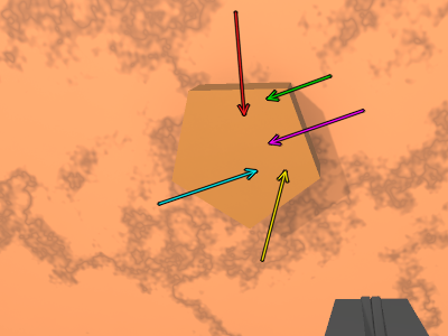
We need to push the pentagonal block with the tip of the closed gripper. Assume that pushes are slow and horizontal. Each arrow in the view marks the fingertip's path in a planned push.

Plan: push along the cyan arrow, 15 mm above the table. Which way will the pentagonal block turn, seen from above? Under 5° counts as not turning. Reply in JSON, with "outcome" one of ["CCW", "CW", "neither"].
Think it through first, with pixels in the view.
The push goes from [159, 203] to [255, 171].
In the view, it goes mostly right.
The center of mass is at [246, 150].
The push's line passes below the center of mass.
Pushing right, below the center of mass, turns it counterclockwise.
Answer: {"outcome": "CCW"}
